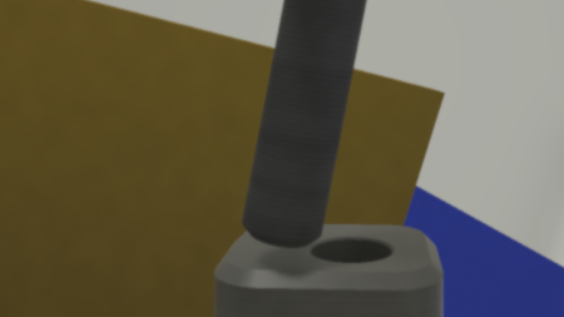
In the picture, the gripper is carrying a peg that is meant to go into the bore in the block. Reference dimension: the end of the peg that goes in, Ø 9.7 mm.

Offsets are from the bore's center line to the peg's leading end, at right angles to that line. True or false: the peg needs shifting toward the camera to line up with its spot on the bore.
False

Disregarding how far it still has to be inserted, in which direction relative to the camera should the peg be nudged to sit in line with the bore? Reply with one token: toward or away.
away

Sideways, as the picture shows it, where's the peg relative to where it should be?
Too far left

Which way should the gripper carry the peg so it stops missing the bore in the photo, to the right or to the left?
It should carry it to the right.

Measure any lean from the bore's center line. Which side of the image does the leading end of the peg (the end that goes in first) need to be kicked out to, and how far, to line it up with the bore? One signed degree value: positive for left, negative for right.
-10°

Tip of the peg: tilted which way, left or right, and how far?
10° to the left
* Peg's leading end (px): (280, 237)
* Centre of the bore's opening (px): (351, 249)
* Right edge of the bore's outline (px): (391, 248)
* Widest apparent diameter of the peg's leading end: 61 px
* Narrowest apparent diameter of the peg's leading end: 19 px
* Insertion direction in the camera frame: [-0.01, 1.00, 0.03]
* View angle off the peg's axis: 73 deg
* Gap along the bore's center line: 0.32 cm
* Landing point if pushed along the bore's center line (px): (280, 263)
